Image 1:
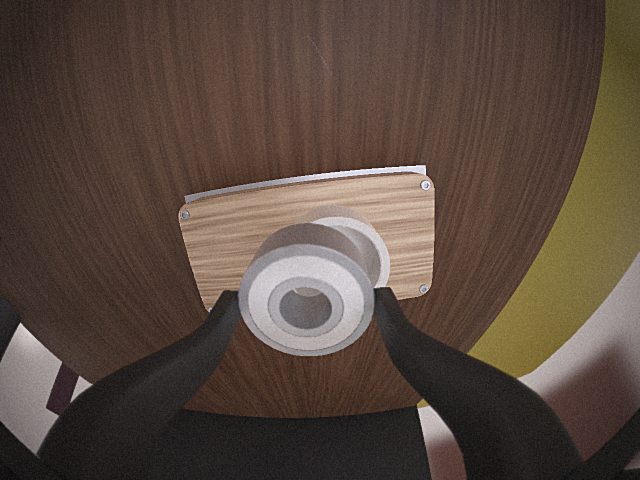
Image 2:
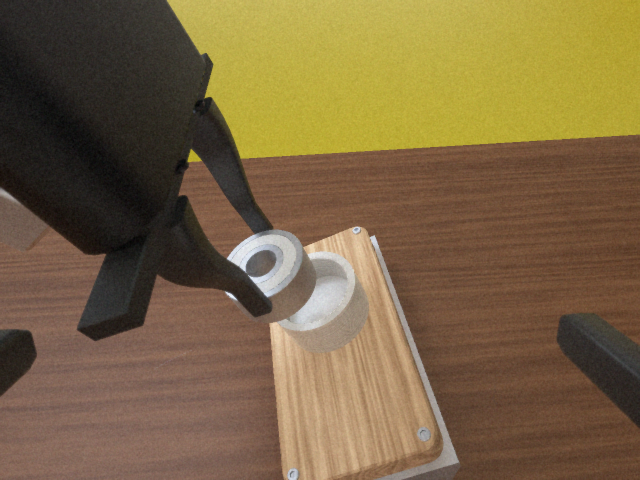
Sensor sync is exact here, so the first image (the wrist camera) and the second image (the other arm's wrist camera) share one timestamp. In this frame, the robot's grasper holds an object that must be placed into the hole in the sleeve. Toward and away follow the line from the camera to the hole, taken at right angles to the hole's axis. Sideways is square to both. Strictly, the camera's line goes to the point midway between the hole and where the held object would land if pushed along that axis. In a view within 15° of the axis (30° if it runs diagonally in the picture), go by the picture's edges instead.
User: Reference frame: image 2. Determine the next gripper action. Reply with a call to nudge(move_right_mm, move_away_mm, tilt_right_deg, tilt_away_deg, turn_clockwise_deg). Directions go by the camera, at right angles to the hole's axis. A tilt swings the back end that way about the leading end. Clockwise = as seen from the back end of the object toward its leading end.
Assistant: nudge(11.5, 5.3, -2, 2, 0)
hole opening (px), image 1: x=335, y=271
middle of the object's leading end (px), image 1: x=308, y=278
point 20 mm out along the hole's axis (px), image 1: x=339, y=297
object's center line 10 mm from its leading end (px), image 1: x=306, y=295
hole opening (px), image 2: x=310, y=288
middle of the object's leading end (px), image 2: x=277, y=285
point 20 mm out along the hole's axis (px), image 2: x=293, y=264
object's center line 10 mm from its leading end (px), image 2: x=267, y=272
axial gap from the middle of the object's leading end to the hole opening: 21 mm
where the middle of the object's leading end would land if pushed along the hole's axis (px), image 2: x=296, y=309
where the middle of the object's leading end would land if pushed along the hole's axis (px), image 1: x=310, y=254
